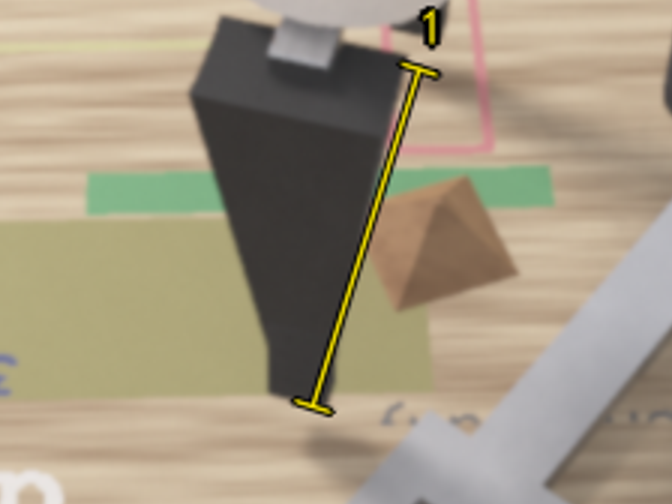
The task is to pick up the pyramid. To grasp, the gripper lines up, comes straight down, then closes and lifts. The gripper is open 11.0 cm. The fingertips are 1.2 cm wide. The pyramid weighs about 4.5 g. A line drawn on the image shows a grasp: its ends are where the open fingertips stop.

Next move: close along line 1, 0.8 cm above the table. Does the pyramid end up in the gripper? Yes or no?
No
